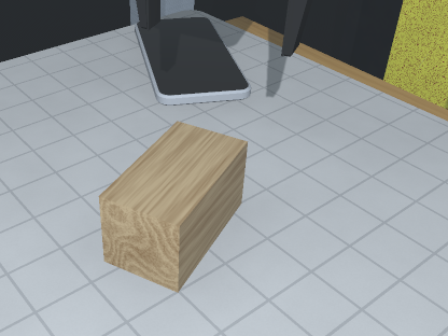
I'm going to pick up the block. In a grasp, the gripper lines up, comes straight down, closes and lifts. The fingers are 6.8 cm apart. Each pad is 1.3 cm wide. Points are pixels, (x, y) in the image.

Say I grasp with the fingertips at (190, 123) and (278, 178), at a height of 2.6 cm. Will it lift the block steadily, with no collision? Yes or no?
No
